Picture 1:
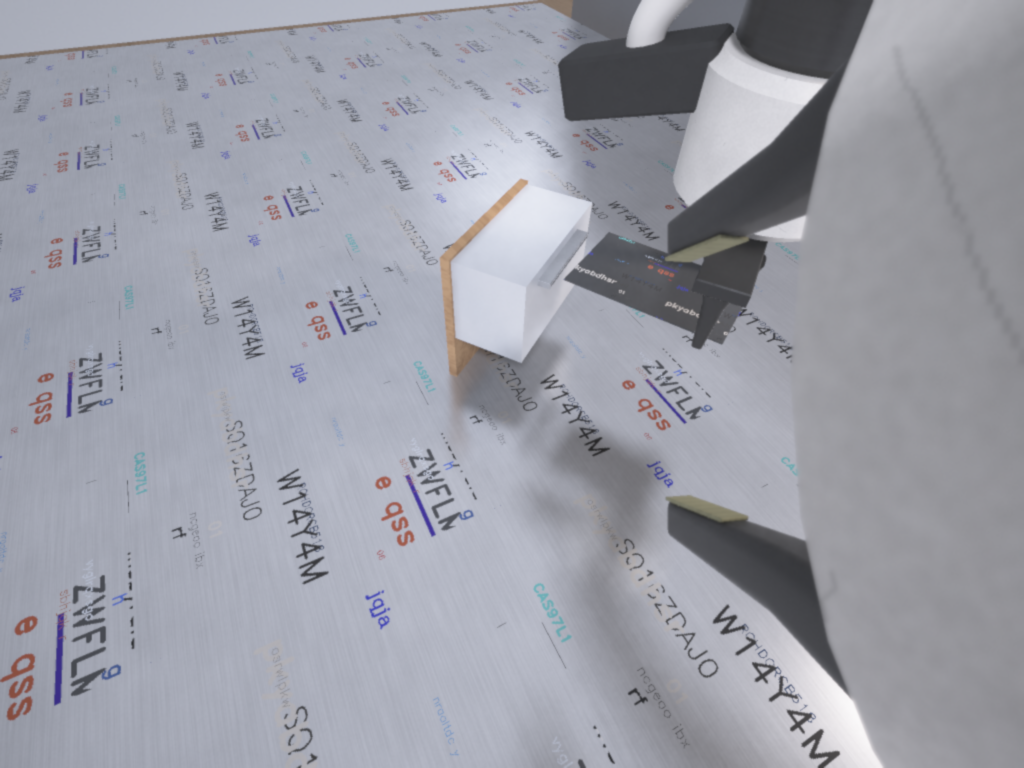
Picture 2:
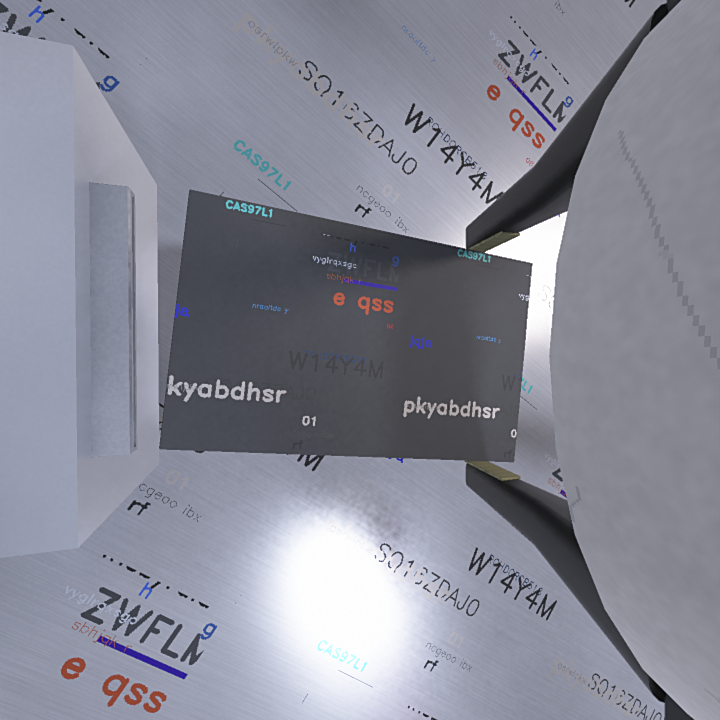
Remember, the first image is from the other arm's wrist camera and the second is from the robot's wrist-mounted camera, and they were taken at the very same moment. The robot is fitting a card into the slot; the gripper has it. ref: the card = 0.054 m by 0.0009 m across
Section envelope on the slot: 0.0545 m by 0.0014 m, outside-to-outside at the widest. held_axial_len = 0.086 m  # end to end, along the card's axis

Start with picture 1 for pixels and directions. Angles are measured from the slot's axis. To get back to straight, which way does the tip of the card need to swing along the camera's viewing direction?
Toward the camera
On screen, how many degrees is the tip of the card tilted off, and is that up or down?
4°, up
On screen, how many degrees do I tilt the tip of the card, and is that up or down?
4°, down
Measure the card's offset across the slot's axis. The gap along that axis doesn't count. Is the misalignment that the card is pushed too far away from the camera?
No
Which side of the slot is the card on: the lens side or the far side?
the lens side
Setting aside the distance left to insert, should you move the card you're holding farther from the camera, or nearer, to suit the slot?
Farther
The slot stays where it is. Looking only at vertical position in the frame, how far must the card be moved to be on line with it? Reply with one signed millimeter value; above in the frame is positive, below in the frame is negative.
-5.3 mm
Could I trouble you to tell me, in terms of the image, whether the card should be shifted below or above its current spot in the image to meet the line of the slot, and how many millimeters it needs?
Below, 5.3 mm
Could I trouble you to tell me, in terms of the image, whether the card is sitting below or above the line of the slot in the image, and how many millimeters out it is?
Above, 5.3 mm
